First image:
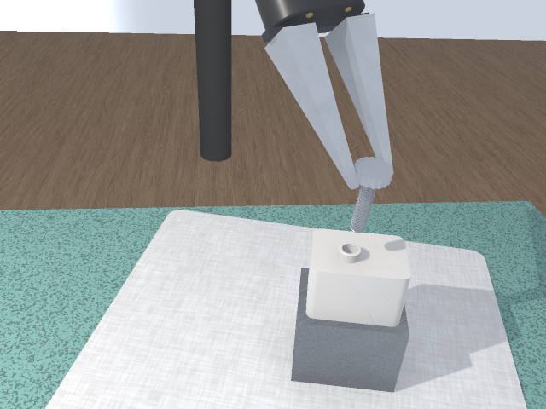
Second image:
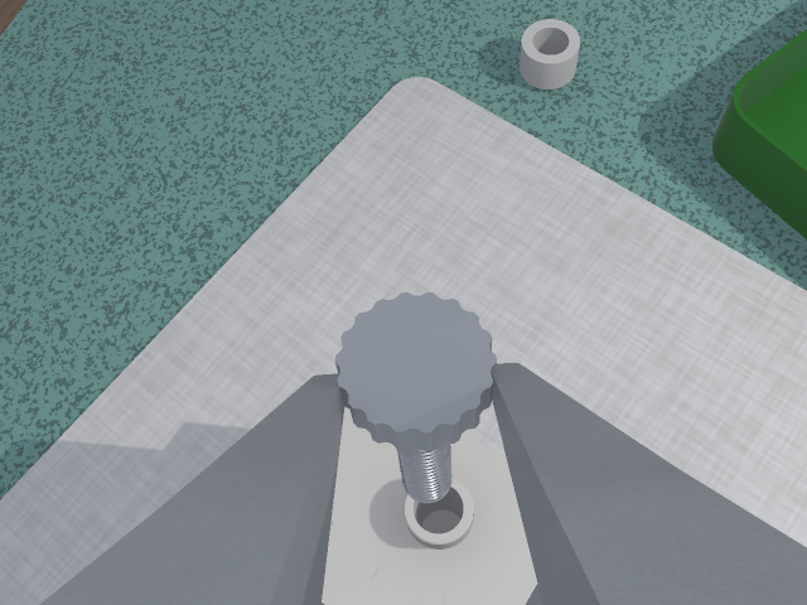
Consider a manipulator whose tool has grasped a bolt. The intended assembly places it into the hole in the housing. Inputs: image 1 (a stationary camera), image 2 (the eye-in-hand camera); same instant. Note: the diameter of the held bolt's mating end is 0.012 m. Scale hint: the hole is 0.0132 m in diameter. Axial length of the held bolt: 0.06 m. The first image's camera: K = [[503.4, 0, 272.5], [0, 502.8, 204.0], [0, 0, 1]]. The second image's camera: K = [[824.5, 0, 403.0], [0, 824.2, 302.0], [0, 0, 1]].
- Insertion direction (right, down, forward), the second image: [0.08, 0.42, 0.90]
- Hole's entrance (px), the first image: (350, 248)
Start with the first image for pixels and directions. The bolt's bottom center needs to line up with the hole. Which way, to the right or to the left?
Left
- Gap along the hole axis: 22 mm
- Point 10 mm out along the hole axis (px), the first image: (351, 239)
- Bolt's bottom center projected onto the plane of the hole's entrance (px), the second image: (431, 499)
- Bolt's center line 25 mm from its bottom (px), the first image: (363, 204)
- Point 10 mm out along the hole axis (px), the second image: (436, 500)
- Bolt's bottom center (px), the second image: (427, 480)
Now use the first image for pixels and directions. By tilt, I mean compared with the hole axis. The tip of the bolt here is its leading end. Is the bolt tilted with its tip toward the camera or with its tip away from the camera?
It's tilted 6° with its tip away from the camera.
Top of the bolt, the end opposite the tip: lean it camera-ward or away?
Away
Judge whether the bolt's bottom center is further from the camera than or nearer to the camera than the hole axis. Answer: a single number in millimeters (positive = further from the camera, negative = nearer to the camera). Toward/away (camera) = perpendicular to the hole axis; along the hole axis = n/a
0
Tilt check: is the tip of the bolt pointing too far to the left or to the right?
left
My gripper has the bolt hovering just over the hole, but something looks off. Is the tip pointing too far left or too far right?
Too far left.
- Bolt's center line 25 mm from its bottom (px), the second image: (423, 438)
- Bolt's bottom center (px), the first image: (357, 228)
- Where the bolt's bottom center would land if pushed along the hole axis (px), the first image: (353, 249)
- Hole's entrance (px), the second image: (438, 508)
